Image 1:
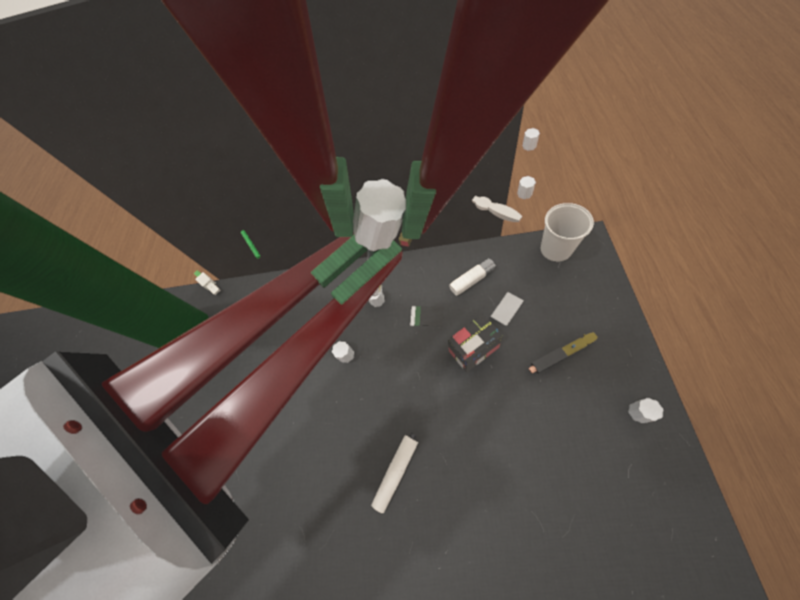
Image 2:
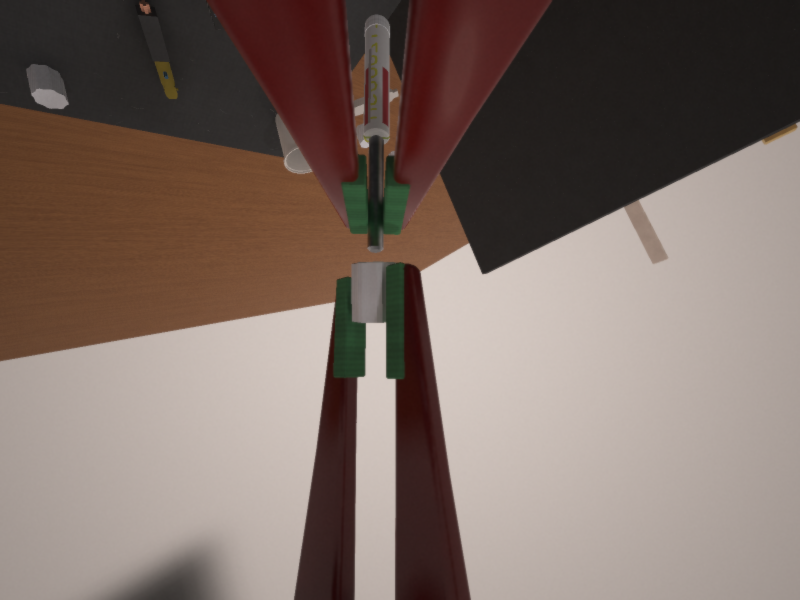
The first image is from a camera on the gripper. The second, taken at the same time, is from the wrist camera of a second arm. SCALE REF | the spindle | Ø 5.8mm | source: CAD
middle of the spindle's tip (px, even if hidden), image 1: (372, 238)
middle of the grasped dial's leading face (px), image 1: (374, 231)
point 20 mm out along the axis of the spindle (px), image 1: (372, 217)
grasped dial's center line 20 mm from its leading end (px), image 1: (382, 201)
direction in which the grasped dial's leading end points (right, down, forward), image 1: [-0.21, 0.34, 0.91]
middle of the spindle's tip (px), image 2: (375, 250)
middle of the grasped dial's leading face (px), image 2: (376, 263)
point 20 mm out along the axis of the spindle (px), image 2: (374, 305)
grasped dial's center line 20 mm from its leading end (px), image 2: (376, 319)
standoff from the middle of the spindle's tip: 0.44 cm
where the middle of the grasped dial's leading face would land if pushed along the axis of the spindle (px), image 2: (376, 252)
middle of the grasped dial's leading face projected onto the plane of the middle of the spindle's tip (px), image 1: (374, 235)

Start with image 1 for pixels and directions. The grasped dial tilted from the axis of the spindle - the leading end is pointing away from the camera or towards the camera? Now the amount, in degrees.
towards, 9 degrees

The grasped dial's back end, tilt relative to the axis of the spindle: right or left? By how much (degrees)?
right, 8 degrees

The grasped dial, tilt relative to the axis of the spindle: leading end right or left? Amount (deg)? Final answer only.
left, 8 degrees

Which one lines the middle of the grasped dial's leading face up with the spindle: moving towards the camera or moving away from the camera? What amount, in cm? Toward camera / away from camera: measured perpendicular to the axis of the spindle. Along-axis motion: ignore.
towards, 0.11 cm

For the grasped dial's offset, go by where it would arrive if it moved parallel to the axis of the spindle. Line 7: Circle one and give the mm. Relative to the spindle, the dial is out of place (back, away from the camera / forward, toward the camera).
Back, away from the camera, 1.1 mm

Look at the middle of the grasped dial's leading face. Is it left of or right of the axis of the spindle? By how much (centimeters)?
right, 0.06 cm
